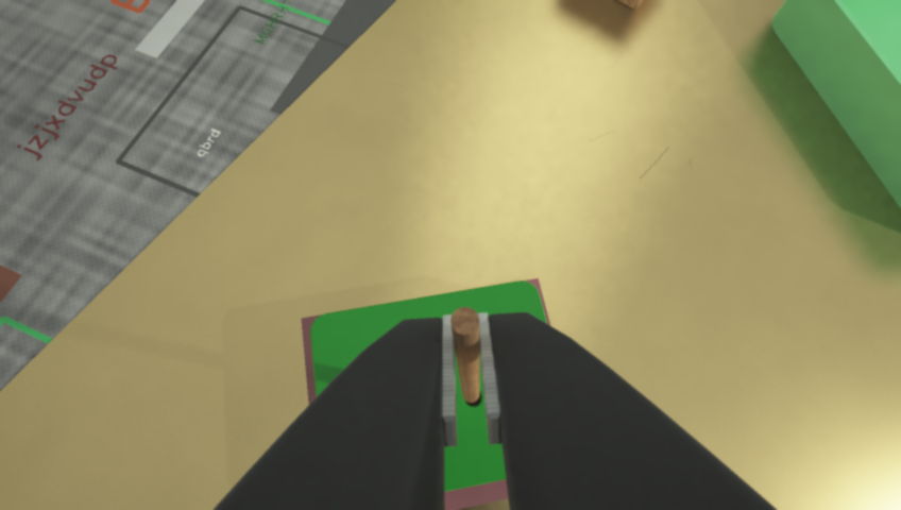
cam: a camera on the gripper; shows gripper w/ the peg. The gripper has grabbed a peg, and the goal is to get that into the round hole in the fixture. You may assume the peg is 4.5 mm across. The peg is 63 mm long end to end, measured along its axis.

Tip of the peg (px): (470, 393)
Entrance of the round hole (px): (473, 397)
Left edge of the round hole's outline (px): (464, 397)
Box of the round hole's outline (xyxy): [464, 388, 482, 406]
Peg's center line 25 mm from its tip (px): (469, 373)
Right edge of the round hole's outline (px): (482, 397)
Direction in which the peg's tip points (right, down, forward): [0.05, 0.41, 0.91]
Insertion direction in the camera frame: [-0.03, 0.39, 0.92]
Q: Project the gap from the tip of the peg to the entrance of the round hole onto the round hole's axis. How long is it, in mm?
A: Unclear when looking along the axis: about 10 to 27 mm. A side view would settle it.
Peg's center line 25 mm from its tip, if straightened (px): (477, 375)
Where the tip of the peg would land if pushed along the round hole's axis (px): (466, 404)
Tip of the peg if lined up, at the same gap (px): (477, 386)
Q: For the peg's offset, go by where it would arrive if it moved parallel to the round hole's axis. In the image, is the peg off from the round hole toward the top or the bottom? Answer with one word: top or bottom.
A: bottom
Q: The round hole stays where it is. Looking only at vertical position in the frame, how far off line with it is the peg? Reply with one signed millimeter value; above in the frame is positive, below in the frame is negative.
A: -2 mm
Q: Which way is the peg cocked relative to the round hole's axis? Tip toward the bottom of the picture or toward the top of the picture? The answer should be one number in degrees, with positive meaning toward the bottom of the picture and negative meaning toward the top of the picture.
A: +1.0
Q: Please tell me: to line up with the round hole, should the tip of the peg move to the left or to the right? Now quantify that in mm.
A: 2 mm right
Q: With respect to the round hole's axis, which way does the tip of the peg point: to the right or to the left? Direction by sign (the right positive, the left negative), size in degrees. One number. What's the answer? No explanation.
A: +4.4
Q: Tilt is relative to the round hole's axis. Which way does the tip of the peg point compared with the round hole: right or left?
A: Right
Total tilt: 4.5 deg
